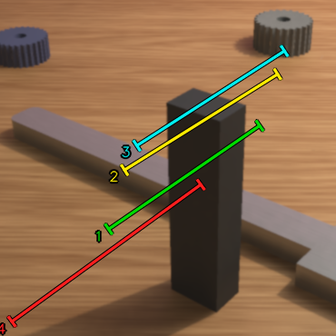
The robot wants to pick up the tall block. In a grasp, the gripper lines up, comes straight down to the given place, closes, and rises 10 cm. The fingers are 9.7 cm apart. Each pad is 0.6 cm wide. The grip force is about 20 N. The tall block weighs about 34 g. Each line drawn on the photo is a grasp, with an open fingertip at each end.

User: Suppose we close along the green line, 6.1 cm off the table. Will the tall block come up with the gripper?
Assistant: Yes.
